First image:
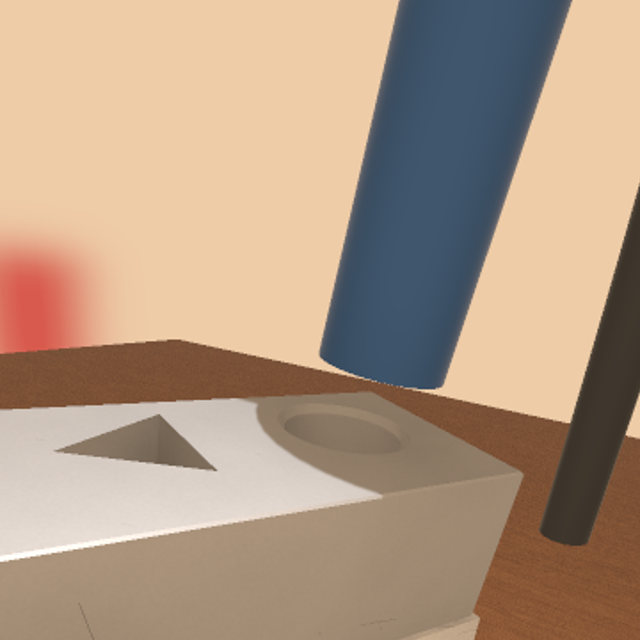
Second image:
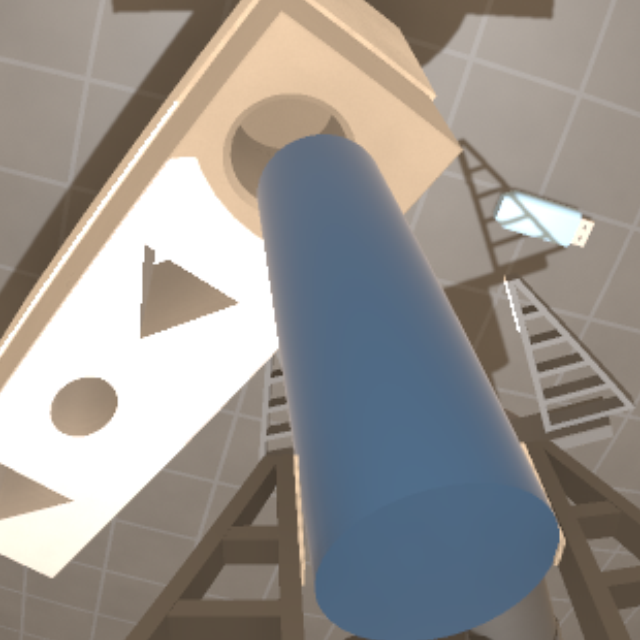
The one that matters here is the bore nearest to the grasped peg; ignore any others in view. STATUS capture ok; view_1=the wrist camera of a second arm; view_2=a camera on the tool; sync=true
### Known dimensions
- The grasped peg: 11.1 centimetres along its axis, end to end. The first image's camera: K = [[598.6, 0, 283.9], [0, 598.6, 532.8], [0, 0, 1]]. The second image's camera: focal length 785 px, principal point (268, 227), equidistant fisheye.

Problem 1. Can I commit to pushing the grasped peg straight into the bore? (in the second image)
Not yet. Swing the grasped peg's back end 3° left, pivoting on its tip. Move the grasped peg 6.1 mm left and 3.2 mm towards the camera. Then guide it straight in.
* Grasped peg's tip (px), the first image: (380, 367)
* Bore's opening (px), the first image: (343, 426)
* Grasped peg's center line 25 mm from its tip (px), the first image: (412, 253)
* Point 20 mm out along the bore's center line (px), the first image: (359, 347)
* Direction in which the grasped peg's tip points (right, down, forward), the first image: [-0.20, 0.86, 0.48]
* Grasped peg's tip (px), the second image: (320, 194)
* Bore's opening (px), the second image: (290, 157)
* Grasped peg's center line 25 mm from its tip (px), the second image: (336, 242)
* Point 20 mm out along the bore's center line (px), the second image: (293, 191)
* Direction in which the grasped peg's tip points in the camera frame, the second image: [-0.07, -0.44, 0.90]
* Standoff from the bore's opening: 17.1 mm
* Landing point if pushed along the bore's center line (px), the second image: (315, 165)
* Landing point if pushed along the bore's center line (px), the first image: (365, 435)
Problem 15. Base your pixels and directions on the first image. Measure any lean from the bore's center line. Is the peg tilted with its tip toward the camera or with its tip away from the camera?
It's tilted 2° with its tip toward the camera.
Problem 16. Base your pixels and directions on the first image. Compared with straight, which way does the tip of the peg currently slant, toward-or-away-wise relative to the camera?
Toward the camera
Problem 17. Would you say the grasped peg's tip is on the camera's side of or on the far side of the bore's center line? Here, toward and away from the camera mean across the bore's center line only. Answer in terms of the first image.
Camera's side
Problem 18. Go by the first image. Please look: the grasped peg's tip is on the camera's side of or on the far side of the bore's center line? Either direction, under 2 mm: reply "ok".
Camera's side
